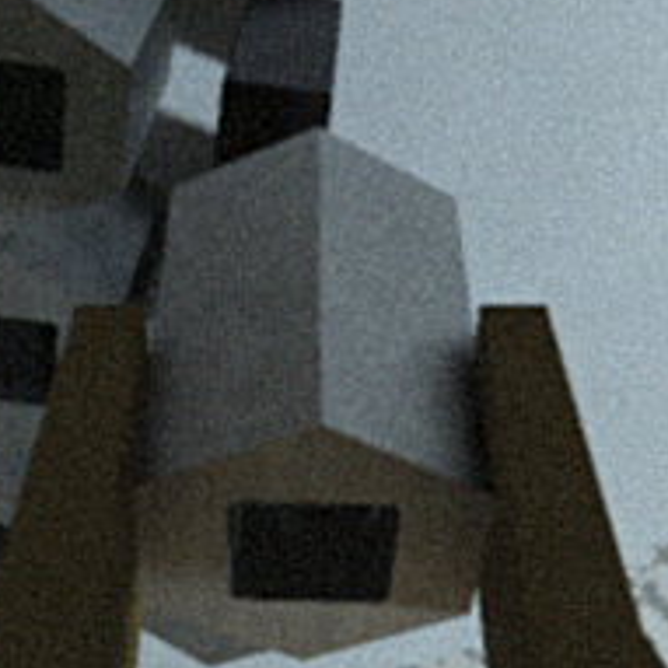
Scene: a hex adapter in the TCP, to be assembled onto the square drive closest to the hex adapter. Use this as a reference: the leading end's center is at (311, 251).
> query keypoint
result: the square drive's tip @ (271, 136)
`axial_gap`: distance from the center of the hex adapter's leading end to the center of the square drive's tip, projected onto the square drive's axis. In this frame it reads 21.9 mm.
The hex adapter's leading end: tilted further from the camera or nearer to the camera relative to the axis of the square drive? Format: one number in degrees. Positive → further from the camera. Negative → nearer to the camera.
-11
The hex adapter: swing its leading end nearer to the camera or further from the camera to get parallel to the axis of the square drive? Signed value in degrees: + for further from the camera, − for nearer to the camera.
11
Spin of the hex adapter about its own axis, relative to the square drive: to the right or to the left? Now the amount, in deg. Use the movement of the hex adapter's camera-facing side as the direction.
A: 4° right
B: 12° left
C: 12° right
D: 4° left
D
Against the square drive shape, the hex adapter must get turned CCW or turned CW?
CW
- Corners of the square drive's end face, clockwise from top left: (221, 78), (334, 93), (320, 192), (211, 178)
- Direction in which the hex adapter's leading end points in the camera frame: [0.00, -0.64, 0.77]
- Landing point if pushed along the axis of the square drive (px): (322, 153)
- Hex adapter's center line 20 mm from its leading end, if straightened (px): (297, 370)
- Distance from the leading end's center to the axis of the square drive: 6.1 mm
